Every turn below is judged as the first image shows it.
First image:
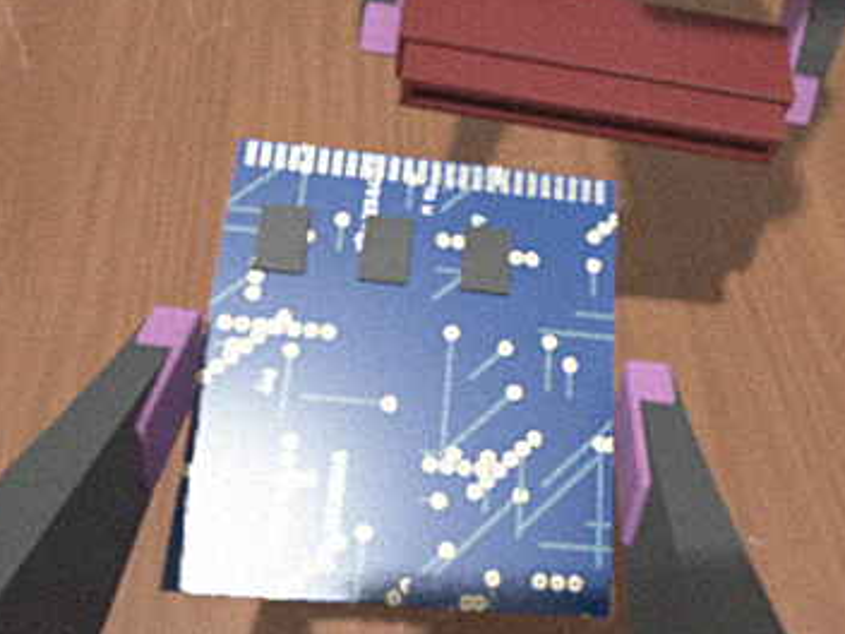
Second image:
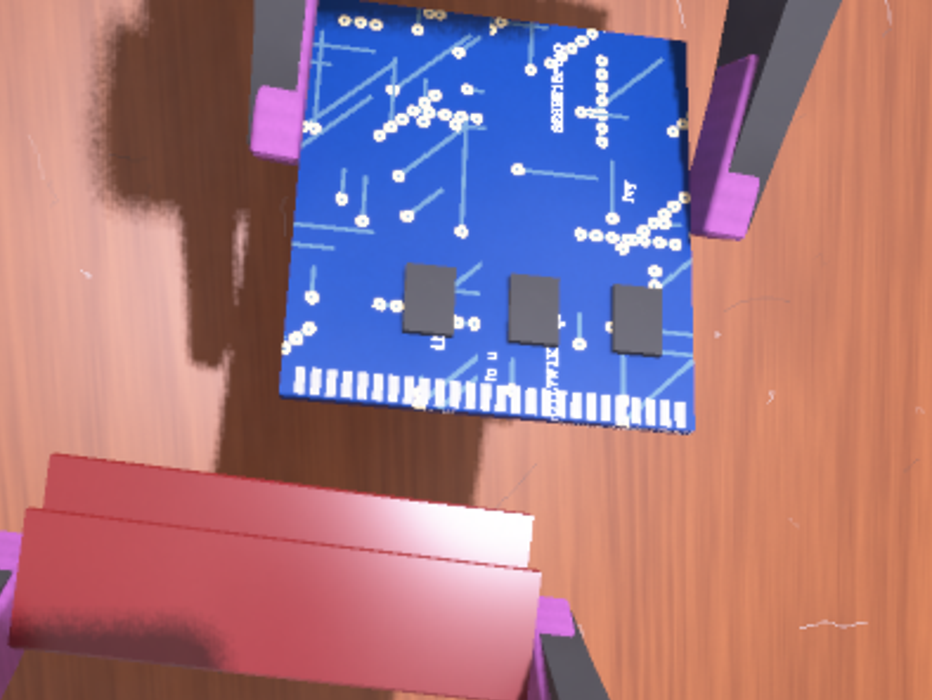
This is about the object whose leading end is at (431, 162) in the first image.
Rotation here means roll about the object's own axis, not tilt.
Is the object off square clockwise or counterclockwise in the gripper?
clockwise
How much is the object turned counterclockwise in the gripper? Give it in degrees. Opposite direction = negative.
-3
